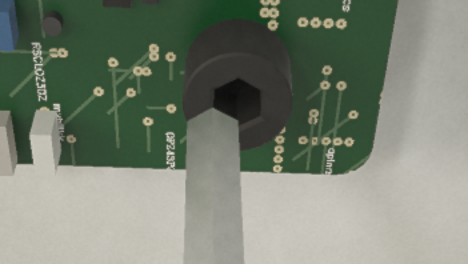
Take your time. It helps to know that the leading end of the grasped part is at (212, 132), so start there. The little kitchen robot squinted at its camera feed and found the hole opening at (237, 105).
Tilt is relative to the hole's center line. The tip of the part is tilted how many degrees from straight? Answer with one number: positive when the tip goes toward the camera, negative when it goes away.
-2°

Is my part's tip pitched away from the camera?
Yes.

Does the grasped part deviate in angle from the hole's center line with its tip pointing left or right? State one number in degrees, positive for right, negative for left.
-1

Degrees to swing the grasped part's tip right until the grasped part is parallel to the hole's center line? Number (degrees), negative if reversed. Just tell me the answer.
1

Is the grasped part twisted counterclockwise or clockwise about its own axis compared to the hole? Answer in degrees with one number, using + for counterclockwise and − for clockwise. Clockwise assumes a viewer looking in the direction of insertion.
2

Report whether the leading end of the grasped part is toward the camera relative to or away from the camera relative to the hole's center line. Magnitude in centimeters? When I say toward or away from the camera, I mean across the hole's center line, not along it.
Toward, 0.47 cm

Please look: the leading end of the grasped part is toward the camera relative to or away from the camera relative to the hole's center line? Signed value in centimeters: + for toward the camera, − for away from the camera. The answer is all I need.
0.47
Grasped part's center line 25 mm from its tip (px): (213, 237)
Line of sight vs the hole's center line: 31°
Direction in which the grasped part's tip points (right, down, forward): [-0.02, -0.71, 0.70]
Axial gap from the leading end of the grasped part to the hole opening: 1.50 cm
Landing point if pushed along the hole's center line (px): (214, 77)
